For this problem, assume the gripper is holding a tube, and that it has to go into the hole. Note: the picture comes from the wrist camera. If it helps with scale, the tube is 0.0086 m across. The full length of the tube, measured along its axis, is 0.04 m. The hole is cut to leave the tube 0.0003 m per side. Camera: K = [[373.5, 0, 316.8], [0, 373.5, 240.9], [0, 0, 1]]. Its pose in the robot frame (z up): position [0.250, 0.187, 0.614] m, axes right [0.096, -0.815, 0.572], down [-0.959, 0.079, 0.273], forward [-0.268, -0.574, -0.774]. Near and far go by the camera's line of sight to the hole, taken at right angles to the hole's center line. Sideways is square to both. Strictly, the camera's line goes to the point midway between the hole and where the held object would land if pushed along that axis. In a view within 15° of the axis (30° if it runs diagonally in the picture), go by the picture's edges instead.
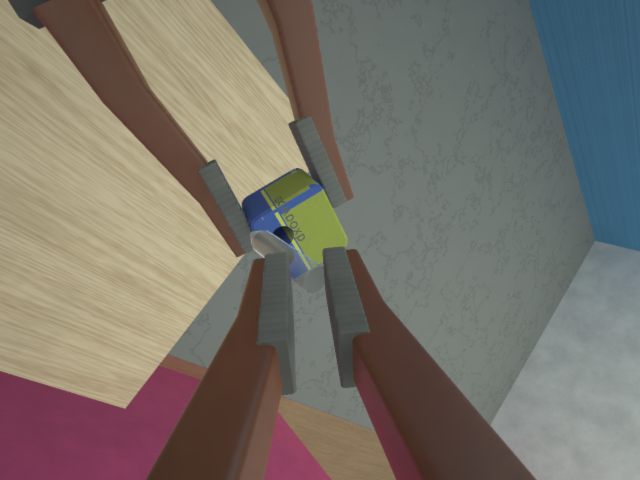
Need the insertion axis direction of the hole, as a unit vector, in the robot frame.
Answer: [0.15, -0.25, -0.96]
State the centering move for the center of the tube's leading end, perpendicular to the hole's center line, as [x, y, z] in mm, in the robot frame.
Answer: [-3.1, -13.0, 2.9]
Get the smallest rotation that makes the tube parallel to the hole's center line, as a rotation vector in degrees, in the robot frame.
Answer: [-17, -4, -2]
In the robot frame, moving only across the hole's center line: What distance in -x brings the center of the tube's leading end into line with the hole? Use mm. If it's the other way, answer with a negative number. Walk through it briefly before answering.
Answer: Move right ≈ 10.0 mm, along [0.49, -0.82, 0.30]
Move away from the camera ≈ 9.3 mm, along [-0.86, -0.52, 0.00]
x: 10.0 × 0.49 + 9.3 × -0.86 = -3.1 mm
Answer: 3.1
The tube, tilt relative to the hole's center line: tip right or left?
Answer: left
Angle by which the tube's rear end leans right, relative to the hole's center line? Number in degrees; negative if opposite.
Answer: 17
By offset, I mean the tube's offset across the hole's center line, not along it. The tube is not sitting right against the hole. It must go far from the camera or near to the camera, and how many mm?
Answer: Far from the camera, by 9.3 mm.
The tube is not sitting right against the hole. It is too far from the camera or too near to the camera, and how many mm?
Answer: Too near to the camera, by 9.3 mm.
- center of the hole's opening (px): [282, 236]
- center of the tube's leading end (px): [252, 234]
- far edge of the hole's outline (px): [287, 245]
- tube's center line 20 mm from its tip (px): [280, 254]
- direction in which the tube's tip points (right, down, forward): [-0.60, -0.35, 0.72]
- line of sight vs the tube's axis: 35 degrees
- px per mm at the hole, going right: 2.5
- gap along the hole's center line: 4.6 mm
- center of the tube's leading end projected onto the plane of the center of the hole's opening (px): [250, 229]
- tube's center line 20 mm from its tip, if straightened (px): [263, 259]
